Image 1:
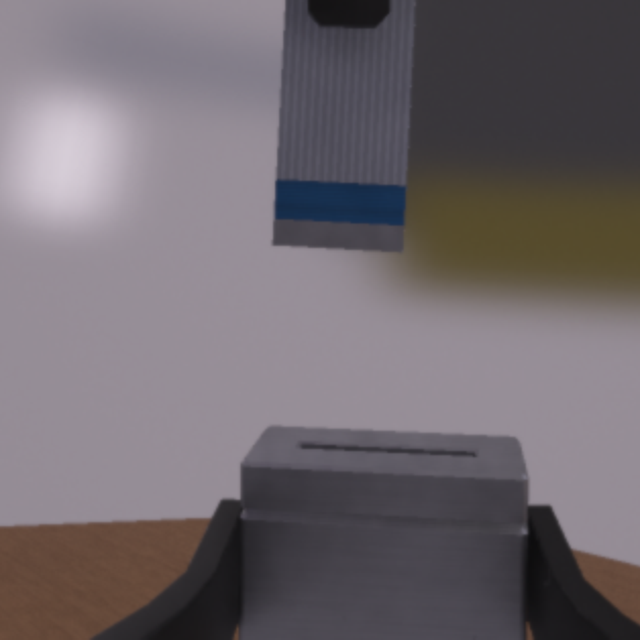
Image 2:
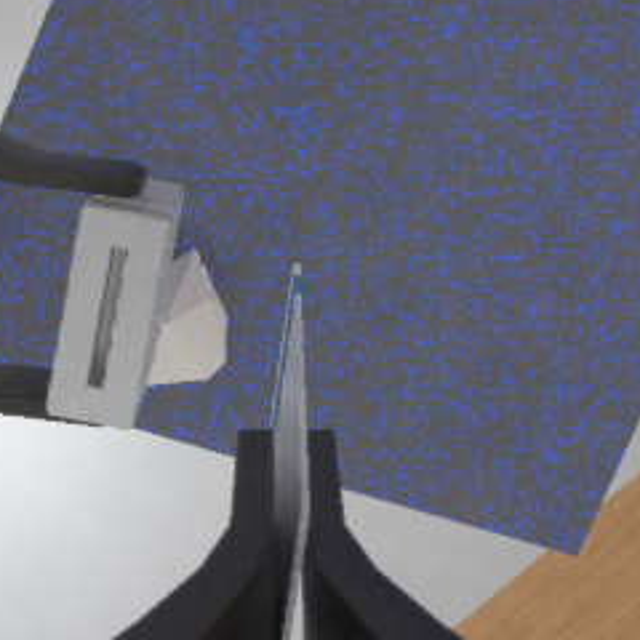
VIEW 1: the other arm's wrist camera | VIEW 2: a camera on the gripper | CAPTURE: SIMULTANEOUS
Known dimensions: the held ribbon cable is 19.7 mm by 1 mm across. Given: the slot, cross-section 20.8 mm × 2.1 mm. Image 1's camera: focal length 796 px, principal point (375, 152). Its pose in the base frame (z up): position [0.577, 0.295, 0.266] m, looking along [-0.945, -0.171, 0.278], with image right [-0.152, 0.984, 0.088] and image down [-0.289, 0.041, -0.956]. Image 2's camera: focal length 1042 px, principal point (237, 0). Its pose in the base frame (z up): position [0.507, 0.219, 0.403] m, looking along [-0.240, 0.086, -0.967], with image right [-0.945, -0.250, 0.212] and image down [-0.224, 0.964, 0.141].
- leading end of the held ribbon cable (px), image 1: (337, 248)
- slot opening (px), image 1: (386, 448)
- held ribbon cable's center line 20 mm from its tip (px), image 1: (344, 116)
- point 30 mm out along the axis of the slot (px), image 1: (389, 194)
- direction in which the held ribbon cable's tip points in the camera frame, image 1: [-0.05, 1.00, -0.02]
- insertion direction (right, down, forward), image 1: [-0.01, 1.00, -0.02]
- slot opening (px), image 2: (106, 318)
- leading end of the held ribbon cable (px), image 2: (286, 340)
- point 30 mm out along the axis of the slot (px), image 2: (63, 408)
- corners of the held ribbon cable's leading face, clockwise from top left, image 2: (293, 263), (301, 264), (279, 415), (271, 414)
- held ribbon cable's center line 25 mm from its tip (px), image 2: (286, 441)
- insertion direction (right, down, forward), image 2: [0.04, -0.05, 1.00]
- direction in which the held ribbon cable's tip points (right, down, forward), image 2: [0.05, -0.08, 1.00]
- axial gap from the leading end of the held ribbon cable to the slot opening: 21 mm
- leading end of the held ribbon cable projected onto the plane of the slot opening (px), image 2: (285, 286)
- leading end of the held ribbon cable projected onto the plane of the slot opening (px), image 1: (335, 387)
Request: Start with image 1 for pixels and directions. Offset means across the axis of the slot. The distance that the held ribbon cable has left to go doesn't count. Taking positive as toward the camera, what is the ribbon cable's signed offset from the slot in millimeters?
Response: -26 mm
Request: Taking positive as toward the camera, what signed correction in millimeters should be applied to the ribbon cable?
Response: +26 mm
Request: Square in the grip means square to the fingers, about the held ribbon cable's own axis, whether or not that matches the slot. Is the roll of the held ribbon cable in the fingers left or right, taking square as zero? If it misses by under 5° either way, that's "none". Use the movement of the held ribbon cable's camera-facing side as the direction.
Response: left
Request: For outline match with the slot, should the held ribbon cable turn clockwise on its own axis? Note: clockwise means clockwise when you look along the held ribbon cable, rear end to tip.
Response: yes
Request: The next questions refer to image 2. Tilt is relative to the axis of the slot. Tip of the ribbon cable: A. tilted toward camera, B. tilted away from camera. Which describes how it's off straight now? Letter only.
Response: A
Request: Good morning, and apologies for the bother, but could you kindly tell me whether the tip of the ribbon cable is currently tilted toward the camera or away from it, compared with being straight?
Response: Toward
